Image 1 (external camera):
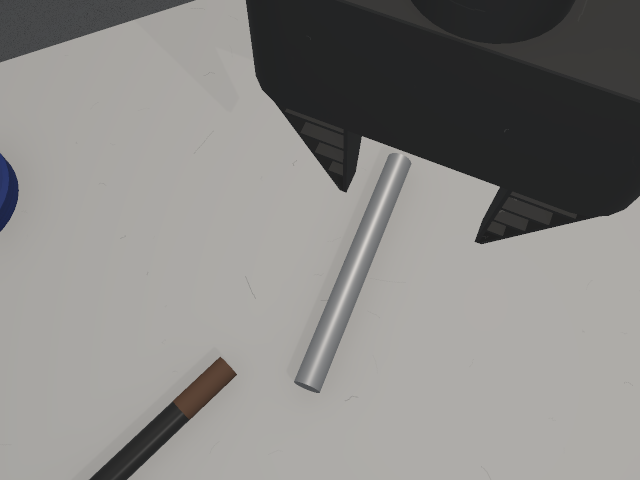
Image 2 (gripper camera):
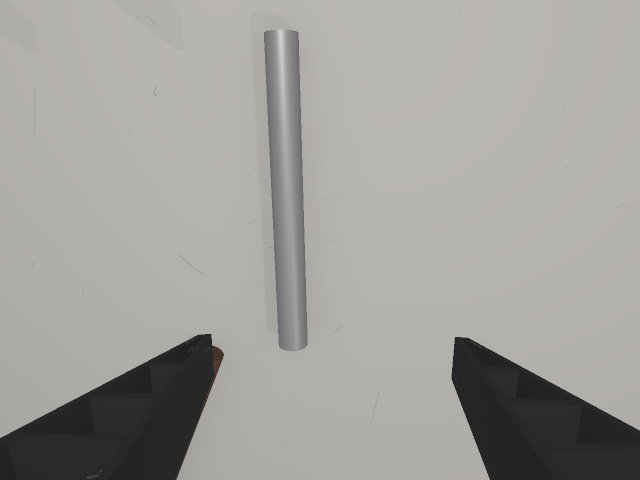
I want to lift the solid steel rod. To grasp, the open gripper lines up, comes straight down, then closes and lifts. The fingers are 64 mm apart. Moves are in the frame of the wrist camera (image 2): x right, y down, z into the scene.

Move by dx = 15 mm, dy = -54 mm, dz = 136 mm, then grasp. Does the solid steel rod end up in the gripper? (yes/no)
no
